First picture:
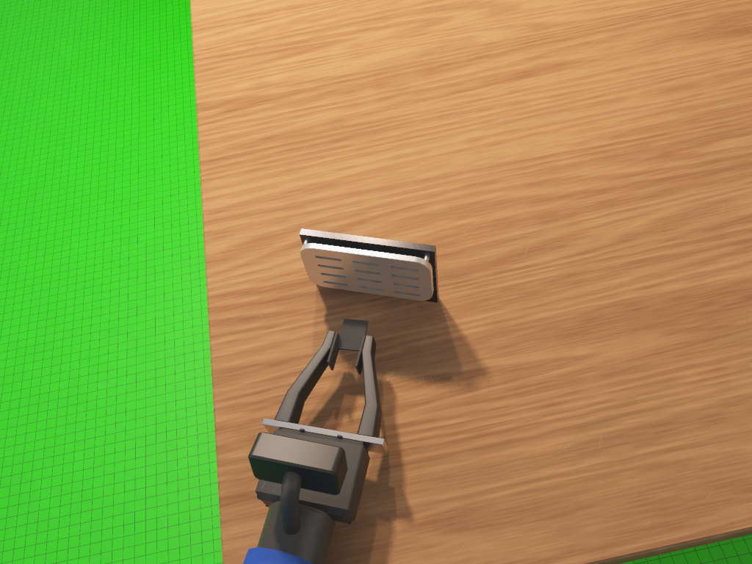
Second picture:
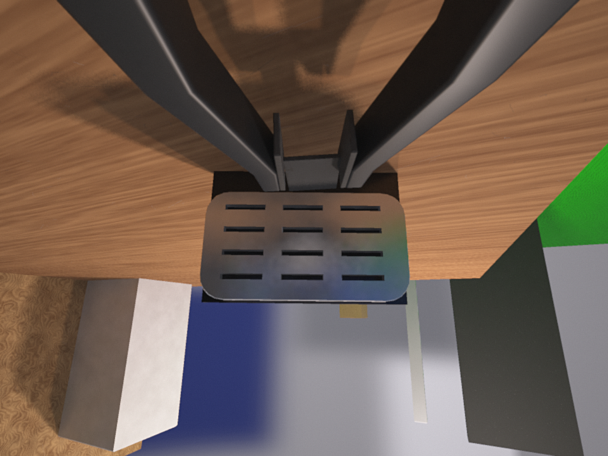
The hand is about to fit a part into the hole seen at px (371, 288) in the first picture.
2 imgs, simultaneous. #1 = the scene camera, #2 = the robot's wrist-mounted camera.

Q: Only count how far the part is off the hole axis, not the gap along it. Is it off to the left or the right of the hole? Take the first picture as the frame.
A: left

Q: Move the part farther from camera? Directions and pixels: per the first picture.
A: Yes

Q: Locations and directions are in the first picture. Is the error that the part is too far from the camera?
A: No

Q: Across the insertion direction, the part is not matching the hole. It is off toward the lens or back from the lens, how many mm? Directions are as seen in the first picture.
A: Toward the lens, 1.2 mm.

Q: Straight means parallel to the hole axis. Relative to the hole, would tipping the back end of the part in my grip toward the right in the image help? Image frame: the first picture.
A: No

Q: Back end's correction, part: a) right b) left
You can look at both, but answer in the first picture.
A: b

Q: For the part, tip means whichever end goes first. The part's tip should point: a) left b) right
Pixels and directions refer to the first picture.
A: b

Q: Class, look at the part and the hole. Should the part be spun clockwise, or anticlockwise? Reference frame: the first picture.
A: clockwise
